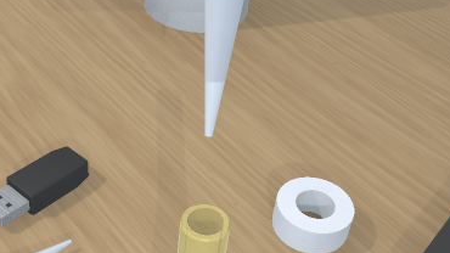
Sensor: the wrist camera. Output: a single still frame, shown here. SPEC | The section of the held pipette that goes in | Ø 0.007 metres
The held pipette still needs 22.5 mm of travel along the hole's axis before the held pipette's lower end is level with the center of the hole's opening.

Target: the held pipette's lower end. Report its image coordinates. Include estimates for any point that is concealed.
x=208, y=135
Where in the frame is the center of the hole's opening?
x=205, y=221
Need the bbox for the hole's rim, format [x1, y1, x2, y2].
[187, 207, 224, 235]
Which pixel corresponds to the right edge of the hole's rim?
x=224, y=223
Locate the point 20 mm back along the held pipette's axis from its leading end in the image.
x=221, y=26
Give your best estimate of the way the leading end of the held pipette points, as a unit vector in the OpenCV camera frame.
[-0.11, 0.94, 0.31]
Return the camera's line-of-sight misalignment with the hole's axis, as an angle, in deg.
43°
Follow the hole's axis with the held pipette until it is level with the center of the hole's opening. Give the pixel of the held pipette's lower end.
x=198, y=220
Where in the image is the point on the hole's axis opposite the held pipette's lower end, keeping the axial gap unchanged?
x=216, y=136
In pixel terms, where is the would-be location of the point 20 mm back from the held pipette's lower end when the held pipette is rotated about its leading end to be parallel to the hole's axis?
x=219, y=41
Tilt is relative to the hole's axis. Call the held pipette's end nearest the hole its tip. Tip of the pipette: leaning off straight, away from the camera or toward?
Toward
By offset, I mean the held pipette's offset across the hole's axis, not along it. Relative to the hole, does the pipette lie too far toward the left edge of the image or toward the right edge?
It lies too far toward the left edge.
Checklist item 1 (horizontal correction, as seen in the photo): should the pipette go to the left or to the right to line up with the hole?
Right
